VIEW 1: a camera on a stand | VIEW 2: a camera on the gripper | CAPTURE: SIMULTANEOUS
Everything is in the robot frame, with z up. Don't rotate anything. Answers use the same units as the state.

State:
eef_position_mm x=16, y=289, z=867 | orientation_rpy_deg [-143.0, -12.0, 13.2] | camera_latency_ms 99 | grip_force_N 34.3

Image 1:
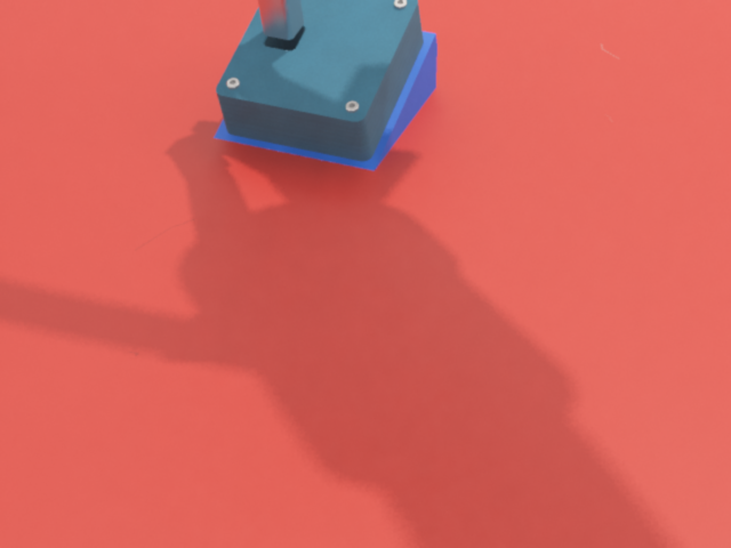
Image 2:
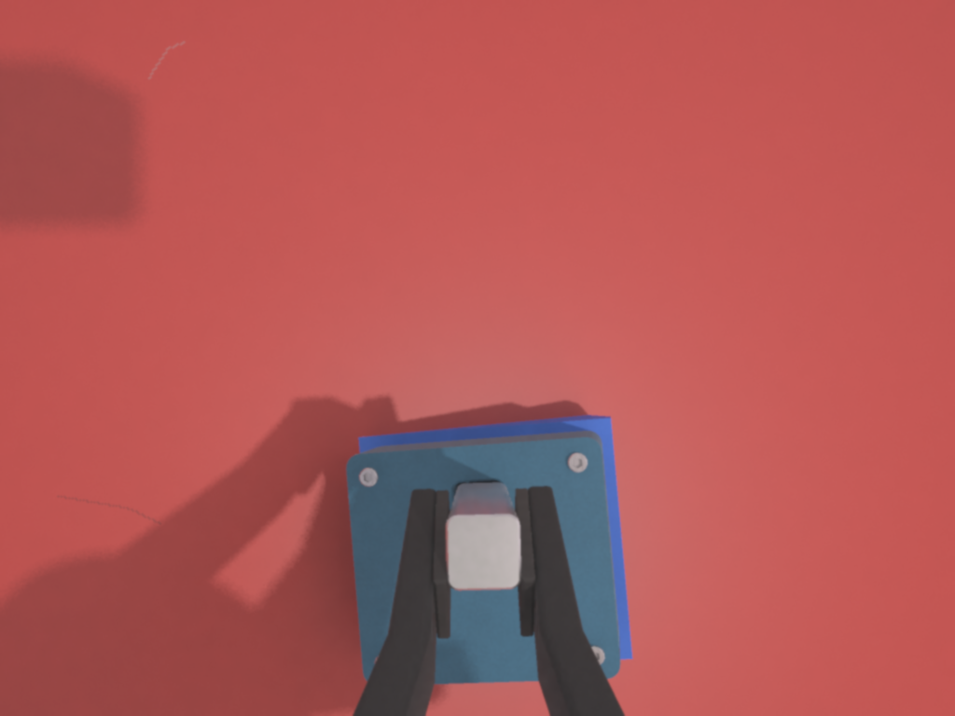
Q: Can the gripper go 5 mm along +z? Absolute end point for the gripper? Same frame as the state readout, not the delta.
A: x=16, y=289, z=872
